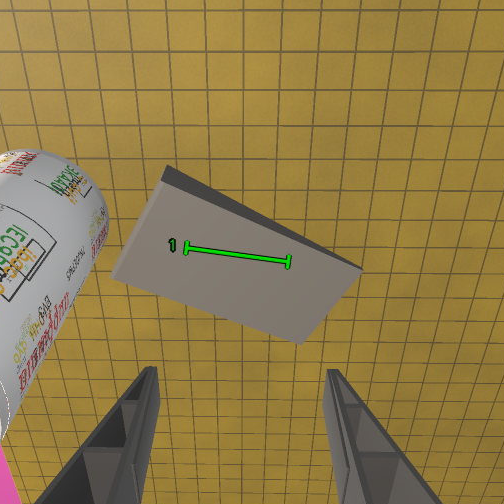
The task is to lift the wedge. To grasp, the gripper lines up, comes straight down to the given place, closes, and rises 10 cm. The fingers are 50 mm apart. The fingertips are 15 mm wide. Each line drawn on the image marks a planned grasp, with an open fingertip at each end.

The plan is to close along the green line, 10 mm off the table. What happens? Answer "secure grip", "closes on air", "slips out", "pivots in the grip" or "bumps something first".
bumps something first
